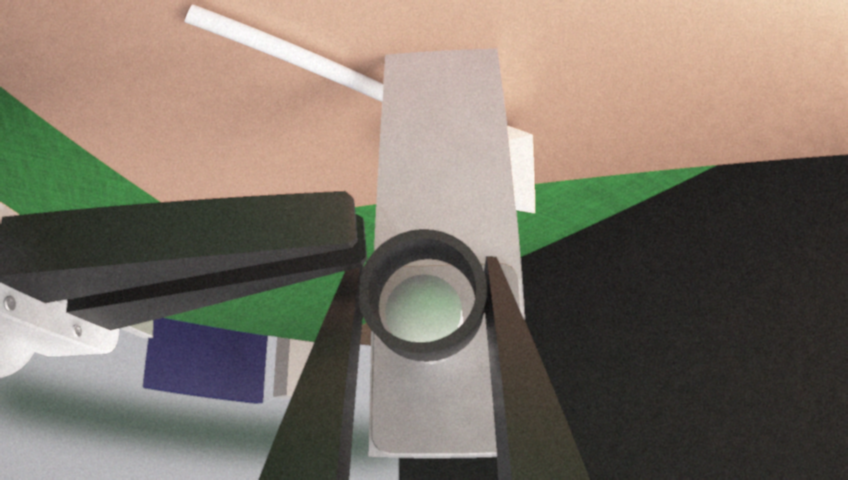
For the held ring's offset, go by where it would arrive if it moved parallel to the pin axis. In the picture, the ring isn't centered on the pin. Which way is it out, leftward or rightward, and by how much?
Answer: Rightward, 2 mm
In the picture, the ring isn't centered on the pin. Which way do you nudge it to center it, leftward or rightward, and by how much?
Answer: Leftward, 2 mm
